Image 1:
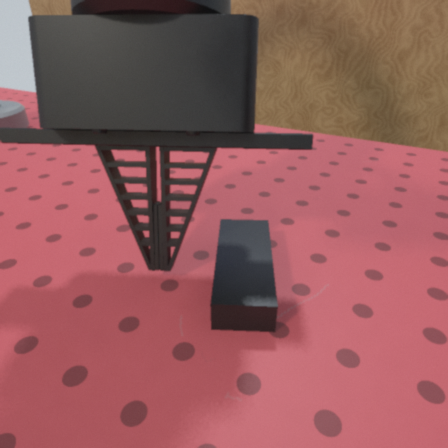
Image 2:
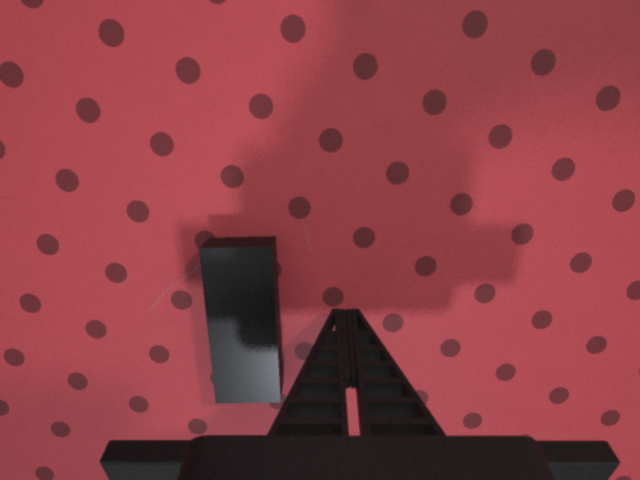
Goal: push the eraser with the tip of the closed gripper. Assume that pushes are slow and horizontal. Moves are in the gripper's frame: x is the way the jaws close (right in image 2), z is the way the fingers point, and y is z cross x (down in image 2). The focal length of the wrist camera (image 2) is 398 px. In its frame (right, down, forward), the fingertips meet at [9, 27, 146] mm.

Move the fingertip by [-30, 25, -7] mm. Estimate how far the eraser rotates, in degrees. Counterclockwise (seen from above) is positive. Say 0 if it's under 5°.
-21
